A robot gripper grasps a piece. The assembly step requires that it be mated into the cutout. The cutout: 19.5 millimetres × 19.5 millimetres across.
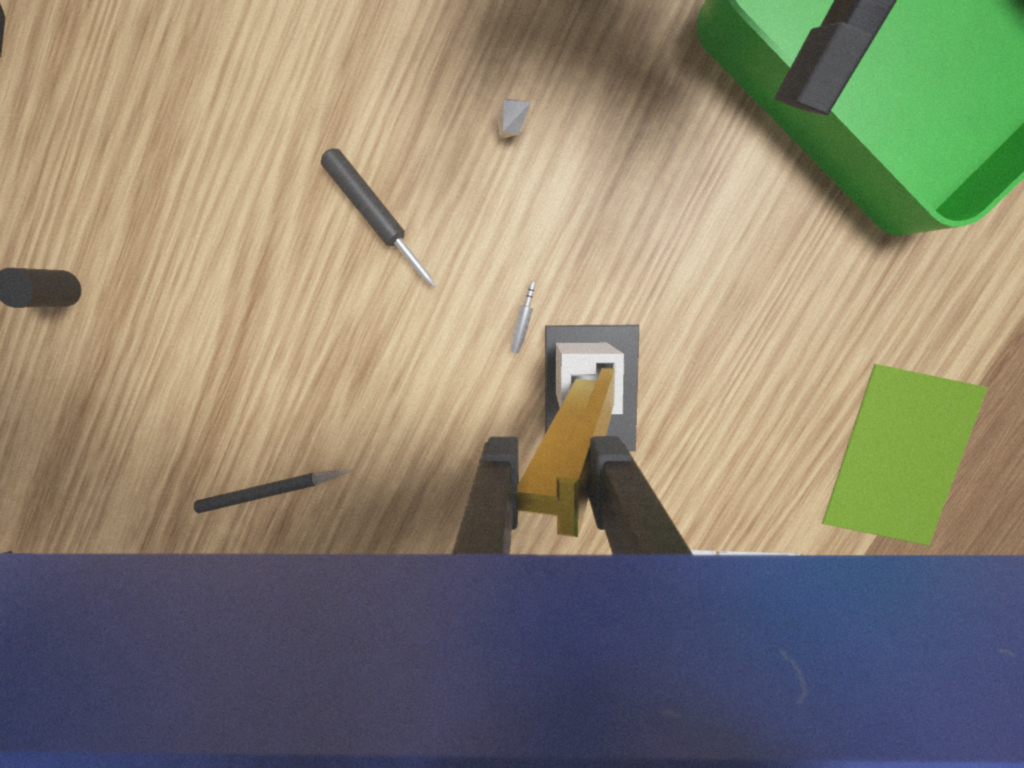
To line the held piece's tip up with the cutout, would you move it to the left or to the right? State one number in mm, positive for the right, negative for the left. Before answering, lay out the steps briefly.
Tip at (595, 385), cutout at (592, 384)
Gap along the axis ≈ 5.9 mm
Pushed straight in, it lands at (593, 383)
Its miss has a component of 1.2 px to the right
Scale that way ≈ 2.18 px/mm
Offset = 1.2 / 2.18 = 0.6 mm
Answer: -0.6

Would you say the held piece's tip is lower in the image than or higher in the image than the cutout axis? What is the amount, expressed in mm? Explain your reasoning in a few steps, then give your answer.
Tip at (595, 385), cutout at (592, 384)
Gap along the axis ≈ 5.9 mm
Pushed straight in, it lands at (593, 383)
Its miss has a component of 1.1 px toward the top of the picture
Scale that way ≈ 2.14 px/mm
Offset = 1.1 / 2.14 = 0.5 mm
Answer: Higher, 0.5 mm

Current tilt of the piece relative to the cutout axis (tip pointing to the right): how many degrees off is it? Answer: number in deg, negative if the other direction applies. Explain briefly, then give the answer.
Tip at (595, 385)
50 mm back along its center line: (577, 428)
If it were straight, that would be at (613, 412)
The difference has a component of 35.1 px to the left
At about 2.84 px/mm, that's 35.1 / 2.84 = 12.4 mm
Its tail end leans asin(12.4 / 50) = 14° that way, so its tip points to the right
Answer: 14

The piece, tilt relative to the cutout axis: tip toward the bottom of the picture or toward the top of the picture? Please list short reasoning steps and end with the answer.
Tip at (595, 385)
50 mm back along its center line: (577, 428)
If it were straight, that would be at (613, 412)
The difference has a component of 18.2 px toward the bottom of the picture
At about 2.76 px/mm, that's 18.2 / 2.76 = 6.6 mm
Its tail end leans asin(6.6 / 50) = 8° that way, so its tip points toward the top of the picture
Answer: Up

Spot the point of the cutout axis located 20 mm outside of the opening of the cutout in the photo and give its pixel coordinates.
(598, 393)

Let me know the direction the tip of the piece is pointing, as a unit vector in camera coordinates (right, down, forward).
[0.27, -0.29, 0.92]

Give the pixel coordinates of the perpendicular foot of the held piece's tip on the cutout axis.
(593, 386)
